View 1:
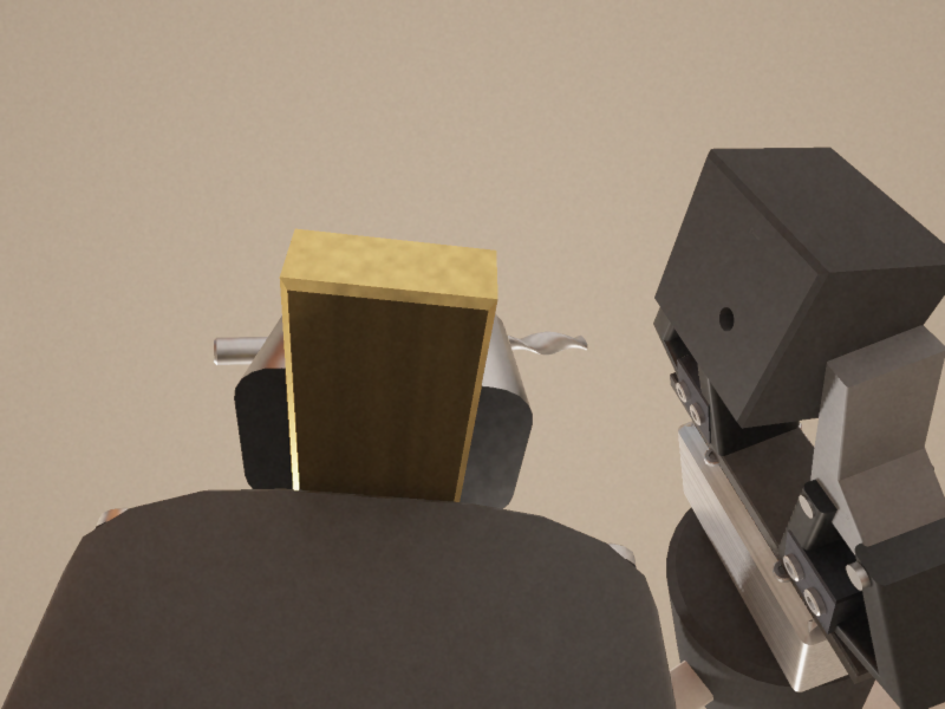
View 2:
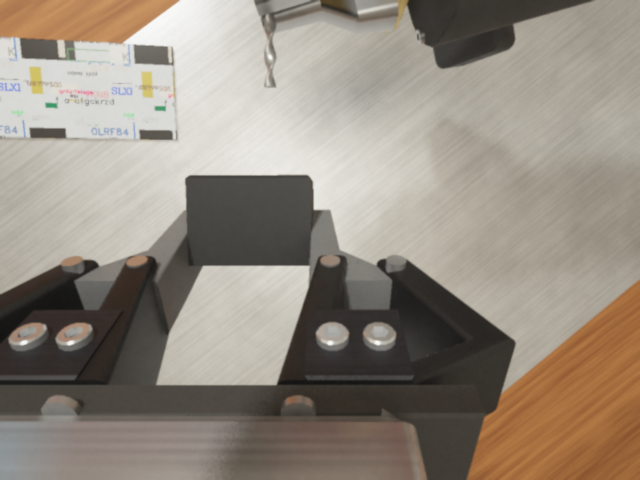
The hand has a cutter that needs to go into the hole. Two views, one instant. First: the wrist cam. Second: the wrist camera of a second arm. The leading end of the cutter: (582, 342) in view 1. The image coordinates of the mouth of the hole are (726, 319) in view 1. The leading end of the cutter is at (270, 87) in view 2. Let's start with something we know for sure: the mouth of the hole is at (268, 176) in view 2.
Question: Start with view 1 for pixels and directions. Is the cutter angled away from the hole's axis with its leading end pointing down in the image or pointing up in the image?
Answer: down

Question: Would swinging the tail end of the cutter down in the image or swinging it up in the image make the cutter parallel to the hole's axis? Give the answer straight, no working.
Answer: down

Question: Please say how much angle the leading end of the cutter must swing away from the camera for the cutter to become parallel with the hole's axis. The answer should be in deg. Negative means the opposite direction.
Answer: -3

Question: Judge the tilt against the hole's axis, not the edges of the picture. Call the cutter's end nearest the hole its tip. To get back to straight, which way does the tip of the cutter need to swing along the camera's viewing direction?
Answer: Toward the camera
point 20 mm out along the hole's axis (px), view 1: (617, 328)
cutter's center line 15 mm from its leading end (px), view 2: (270, 35)
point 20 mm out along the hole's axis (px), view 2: (267, 109)
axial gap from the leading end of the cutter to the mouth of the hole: 26 mm
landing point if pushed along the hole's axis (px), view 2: (271, 176)
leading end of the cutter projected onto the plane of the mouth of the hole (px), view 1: (726, 329)

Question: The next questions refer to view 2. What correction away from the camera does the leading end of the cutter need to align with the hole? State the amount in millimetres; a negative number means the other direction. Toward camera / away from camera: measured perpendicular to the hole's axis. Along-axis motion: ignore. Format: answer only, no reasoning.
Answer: +2

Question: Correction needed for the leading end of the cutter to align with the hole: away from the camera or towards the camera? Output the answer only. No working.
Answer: away
